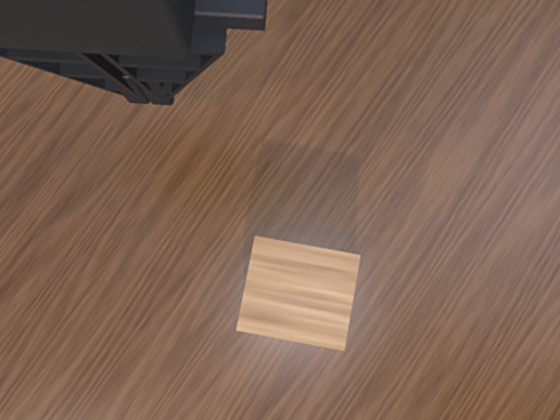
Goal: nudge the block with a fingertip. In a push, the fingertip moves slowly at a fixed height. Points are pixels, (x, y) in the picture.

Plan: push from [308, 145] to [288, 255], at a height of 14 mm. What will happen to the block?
It slides, and turns counterclockwise by about 5° (seen from above).
